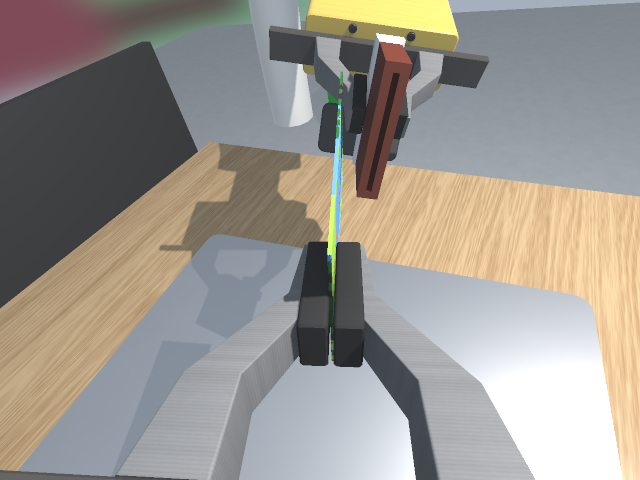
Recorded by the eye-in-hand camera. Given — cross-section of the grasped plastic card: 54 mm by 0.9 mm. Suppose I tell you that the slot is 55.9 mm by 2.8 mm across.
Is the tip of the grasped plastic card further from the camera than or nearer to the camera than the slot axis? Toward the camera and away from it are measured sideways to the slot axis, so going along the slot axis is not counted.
Nearer
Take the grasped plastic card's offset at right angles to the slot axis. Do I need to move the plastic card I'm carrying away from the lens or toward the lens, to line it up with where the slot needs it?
I need to move it away from the lens.
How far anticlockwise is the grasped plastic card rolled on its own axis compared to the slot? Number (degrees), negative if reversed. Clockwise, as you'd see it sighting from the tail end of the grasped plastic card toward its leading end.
+8.3
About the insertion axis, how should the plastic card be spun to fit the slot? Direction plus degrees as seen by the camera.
CW 8.3°
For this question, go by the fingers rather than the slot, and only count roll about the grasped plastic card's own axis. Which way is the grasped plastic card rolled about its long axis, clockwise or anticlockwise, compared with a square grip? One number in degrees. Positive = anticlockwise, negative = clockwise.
+0.1
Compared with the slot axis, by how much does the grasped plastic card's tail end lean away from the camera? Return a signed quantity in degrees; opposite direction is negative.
+8.7
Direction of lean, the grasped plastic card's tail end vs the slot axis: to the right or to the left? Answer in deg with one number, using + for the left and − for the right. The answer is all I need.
+1.7
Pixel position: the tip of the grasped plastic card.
[341, 136]
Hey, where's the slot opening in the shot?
[380, 139]
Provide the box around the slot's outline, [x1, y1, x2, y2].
[365, 72, 400, 192]
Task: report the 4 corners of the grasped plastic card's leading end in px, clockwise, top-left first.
[340, 74], [343, 74], [342, 183], [340, 183]
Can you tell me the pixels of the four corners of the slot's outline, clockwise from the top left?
[393, 72], [400, 73], [371, 192], [365, 191]
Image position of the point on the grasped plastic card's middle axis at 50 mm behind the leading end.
[336, 221]
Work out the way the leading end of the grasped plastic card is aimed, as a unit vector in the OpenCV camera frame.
[0.07, -0.75, 0.66]
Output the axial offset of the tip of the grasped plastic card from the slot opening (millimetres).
9.2 mm
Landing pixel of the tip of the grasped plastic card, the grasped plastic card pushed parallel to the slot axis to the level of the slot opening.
[341, 127]
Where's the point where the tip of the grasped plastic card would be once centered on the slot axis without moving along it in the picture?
[382, 148]
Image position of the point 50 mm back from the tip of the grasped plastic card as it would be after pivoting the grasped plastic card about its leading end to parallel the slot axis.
[339, 202]
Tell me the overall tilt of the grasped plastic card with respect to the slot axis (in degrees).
8.9°
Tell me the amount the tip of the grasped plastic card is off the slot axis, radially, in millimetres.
18.3 mm
